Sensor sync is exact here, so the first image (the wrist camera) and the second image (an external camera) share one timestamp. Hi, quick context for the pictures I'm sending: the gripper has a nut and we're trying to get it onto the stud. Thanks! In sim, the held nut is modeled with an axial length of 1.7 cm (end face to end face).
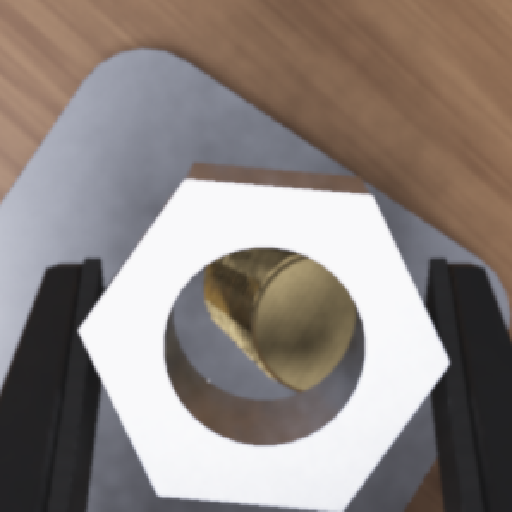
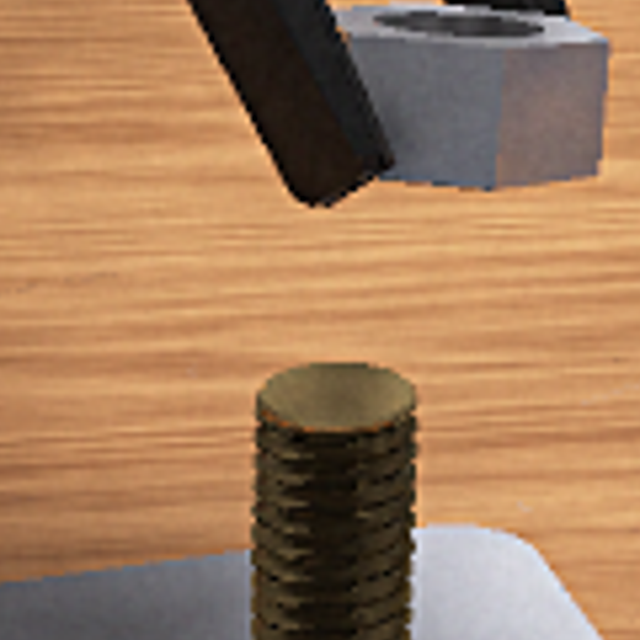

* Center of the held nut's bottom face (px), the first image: (264, 310)
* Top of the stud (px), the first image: (323, 324)
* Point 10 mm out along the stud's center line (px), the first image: (340, 335)
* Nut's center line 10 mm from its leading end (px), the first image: (264, 330)
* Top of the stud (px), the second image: (337, 391)
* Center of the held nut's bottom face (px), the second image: (449, 163)
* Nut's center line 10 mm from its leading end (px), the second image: (455, 81)
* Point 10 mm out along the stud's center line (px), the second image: (339, 315)
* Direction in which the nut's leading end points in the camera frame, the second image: [-0.09, 0.99, 0.09]
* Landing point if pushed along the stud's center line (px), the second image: (441, 371)
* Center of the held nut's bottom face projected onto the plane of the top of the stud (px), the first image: (228, 283)
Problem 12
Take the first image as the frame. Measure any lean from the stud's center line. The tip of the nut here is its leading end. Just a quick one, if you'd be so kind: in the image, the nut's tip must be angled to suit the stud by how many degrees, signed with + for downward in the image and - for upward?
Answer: +4.9°
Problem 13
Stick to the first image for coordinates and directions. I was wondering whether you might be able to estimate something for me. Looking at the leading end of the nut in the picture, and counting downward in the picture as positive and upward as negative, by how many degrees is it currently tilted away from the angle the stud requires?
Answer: -4.9°
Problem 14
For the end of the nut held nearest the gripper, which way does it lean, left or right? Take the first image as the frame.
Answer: left
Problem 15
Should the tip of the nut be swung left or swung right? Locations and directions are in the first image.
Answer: It should be swung left.
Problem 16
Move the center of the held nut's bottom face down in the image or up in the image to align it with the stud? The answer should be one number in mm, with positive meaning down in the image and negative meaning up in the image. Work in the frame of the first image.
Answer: 5.7
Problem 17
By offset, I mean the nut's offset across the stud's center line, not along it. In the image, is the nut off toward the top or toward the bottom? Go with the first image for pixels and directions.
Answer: Top
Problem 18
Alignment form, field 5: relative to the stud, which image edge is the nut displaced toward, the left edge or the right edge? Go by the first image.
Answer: Left edge
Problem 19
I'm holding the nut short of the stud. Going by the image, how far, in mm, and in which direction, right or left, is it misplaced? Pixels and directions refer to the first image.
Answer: 12.7 mm, left
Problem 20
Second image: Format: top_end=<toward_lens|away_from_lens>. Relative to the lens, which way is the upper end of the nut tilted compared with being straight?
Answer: top_end=away_from_lens
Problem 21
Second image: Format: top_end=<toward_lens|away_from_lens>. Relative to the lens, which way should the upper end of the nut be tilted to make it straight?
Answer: top_end=toward_lens
